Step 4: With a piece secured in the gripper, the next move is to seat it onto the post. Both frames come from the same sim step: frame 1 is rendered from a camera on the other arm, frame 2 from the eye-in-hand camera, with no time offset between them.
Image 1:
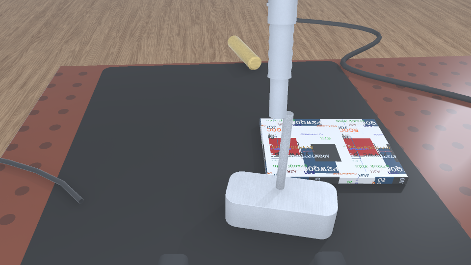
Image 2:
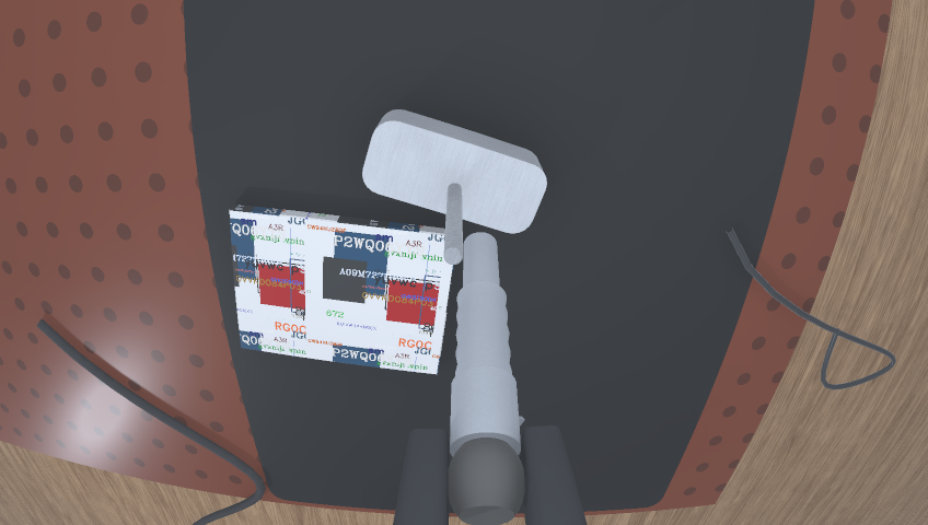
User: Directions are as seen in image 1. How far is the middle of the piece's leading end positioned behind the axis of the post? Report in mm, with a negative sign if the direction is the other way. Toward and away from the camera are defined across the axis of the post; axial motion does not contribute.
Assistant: -7.4

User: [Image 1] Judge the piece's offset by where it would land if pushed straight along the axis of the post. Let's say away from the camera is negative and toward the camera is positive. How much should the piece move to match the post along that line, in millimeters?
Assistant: -7.4 mm

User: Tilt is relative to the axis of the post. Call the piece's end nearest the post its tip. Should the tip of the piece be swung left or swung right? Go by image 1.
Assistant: It should be swung left.

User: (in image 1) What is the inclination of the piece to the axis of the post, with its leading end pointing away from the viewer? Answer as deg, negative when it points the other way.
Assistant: -12

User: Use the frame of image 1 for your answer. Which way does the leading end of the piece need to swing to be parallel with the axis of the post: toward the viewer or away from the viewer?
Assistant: Away
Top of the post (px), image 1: (288, 113)
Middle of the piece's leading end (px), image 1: (277, 116)
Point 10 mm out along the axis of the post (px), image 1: (290, 98)
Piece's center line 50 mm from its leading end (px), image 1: (281, 29)
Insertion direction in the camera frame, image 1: [-0.02, 0.82, 0.58]
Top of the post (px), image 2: (453, 257)
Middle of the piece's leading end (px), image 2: (480, 244)
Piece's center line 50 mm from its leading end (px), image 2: (483, 374)
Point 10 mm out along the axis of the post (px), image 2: (453, 272)
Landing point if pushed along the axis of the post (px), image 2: (480, 242)
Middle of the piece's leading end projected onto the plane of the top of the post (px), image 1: (277, 118)

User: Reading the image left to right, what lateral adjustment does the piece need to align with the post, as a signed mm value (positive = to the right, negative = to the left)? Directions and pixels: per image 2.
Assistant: -8.5 mm

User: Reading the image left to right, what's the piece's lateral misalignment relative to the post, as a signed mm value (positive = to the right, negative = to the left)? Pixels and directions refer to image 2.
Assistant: +8.5 mm
